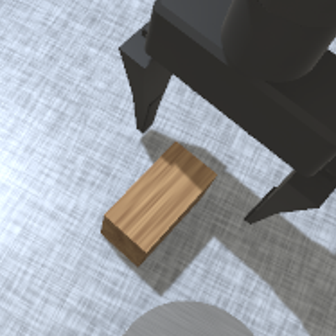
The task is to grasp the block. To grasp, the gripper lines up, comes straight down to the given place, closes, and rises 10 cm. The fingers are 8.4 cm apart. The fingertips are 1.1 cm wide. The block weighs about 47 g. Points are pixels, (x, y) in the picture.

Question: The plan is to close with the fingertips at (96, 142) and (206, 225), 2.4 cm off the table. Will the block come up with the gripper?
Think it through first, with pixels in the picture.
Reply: Way in: clear.
The fingers overlap it by 1.5 cm from their tips.
Width at the pads: 3.2 cm
Once gripped, the pads press on it head-on.
Weight: about 47 g
Center of mass: (156, 205), 0.7 cm horizontally from the middle of where it's gripped
The pads can hold that.
Answer: Yes.
